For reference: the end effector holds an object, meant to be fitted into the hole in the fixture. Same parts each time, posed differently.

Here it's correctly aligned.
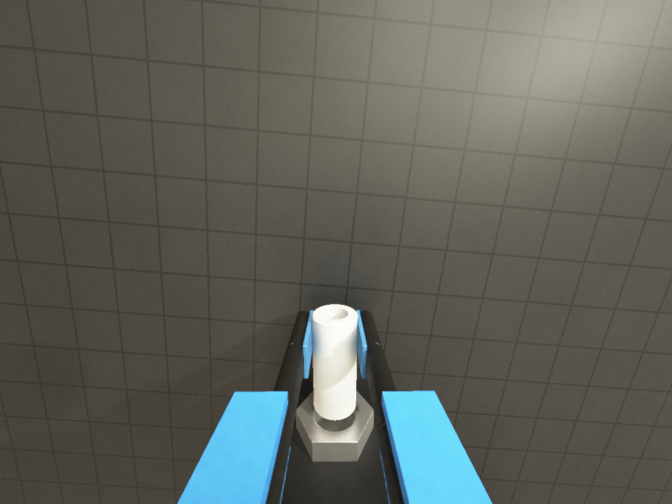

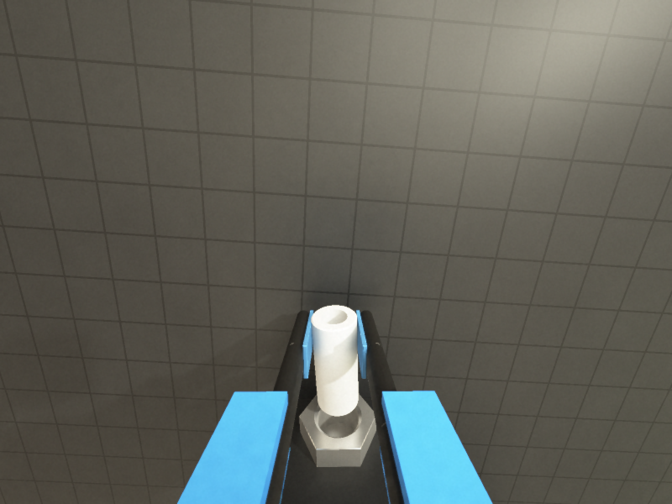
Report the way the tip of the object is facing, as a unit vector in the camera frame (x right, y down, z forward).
[0.04, 0.95, 0.31]

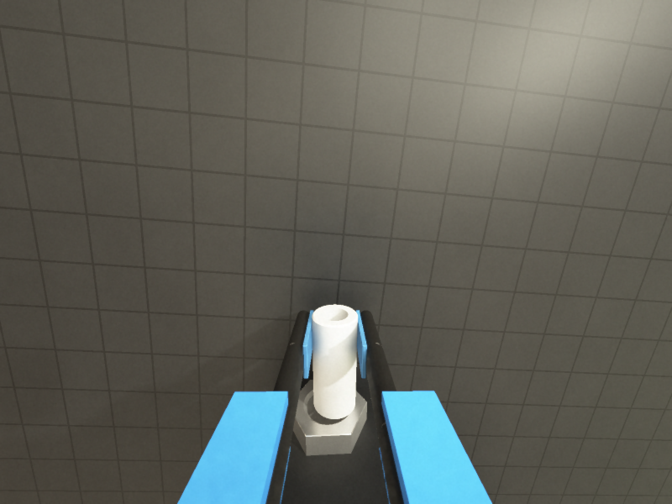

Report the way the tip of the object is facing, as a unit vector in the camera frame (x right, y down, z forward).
[0.00, 0.97, 0.24]

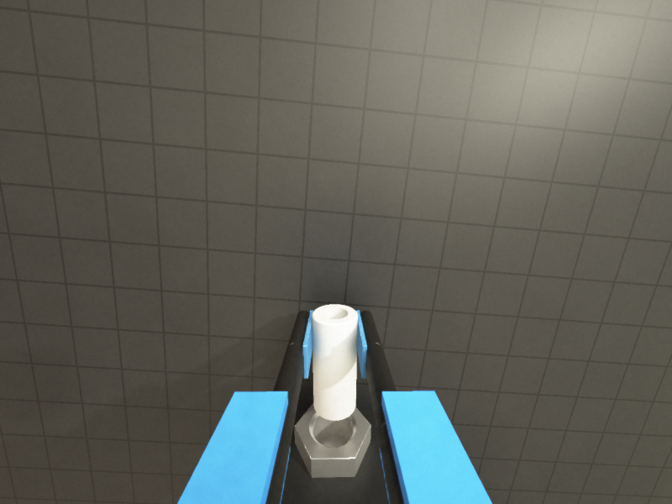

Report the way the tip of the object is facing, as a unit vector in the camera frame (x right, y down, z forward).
[0.00, 0.98, 0.20]
